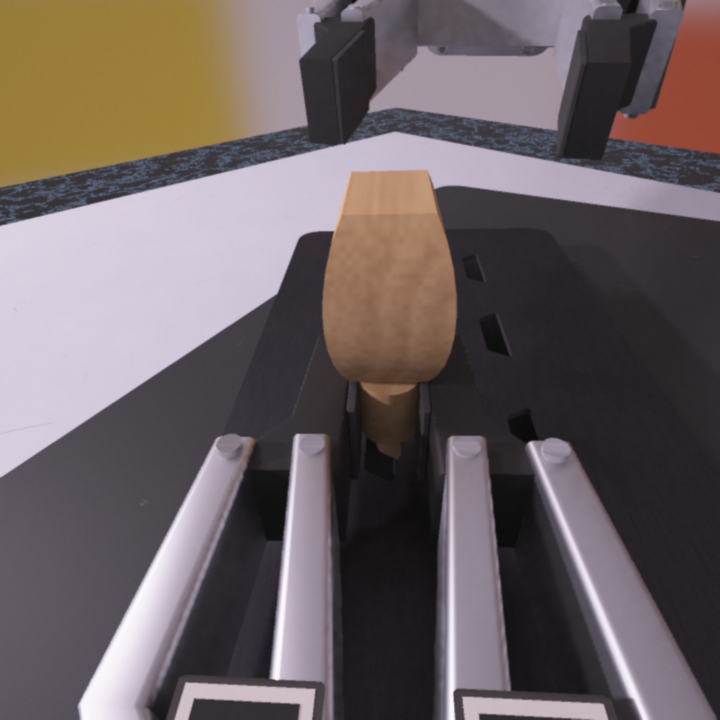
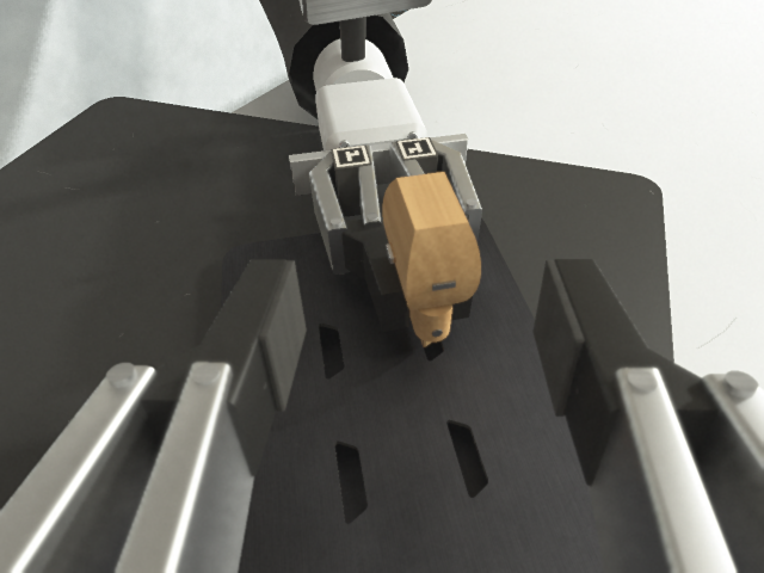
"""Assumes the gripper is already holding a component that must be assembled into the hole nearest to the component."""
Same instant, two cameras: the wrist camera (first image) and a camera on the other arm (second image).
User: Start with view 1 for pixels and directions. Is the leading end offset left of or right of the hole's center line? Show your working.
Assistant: Leading end at x=388, y=429, hole at x=379, y=440
Gap along the axis ≈ 4.4 mm
Pushed straight in, it lands at x=388, y=441
Its miss has a component of 8.9 px right
Scale that way ≈ 3.58 px/mm
Offset = 8.9 / 3.58 = 2.5 mm
=> right
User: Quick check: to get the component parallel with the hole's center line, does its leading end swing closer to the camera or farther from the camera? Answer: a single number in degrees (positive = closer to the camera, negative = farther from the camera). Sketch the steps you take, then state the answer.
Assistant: If it were straight, the component would be seen about 45° from end-on
It's seen about 45° from end-on
Its top leans 45 - 45 = 0°
=> 0
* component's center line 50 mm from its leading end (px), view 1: x=388, y=260
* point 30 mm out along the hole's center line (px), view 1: x=378, y=354
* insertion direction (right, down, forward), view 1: [0.04, 0.80, 0.60]
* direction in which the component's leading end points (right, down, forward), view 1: [0.04, 0.80, 0.59]
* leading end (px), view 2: x=423, y=326
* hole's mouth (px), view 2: x=428, y=332
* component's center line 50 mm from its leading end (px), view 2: x=428, y=234
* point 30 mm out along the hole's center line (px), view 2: x=432, y=282
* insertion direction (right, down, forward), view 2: [0.03, 0.68, 0.73]
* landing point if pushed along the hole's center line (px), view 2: x=422, y=332
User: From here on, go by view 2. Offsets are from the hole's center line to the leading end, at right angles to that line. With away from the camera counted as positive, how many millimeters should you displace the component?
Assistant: 0.6 mm
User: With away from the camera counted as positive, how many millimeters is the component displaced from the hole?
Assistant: -0.6 mm
